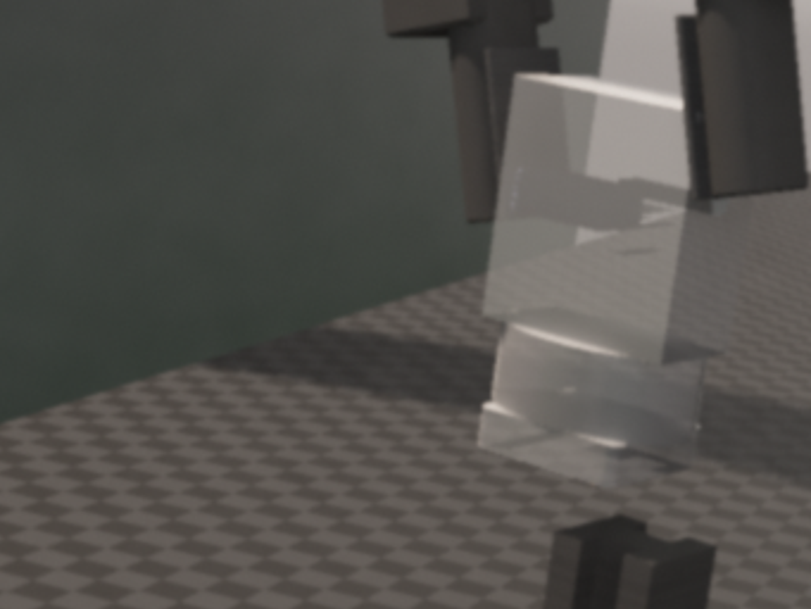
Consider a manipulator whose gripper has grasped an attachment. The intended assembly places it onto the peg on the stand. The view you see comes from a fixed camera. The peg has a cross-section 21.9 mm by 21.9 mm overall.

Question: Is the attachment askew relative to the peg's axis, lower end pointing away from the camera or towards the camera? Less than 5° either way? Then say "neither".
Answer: neither
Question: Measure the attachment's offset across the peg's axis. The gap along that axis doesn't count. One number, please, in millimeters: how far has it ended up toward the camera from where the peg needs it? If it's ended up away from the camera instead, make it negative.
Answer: -8.2 mm
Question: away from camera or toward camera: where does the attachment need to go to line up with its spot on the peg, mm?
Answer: toward camera, 8.2 mm
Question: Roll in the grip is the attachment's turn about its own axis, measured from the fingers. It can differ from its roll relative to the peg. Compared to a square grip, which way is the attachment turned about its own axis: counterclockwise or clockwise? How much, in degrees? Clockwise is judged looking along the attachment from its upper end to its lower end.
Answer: 9° counterclockwise
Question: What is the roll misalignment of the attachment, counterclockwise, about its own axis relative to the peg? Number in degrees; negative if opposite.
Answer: 1
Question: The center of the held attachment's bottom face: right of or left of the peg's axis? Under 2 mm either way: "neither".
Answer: Left
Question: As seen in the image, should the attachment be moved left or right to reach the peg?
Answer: Right
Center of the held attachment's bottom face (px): (586, 457)
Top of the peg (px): (636, 538)
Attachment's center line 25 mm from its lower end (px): (605, 327)
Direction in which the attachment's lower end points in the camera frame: [-0.14, 0.96, 0.23]
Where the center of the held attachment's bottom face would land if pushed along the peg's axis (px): (577, 517)
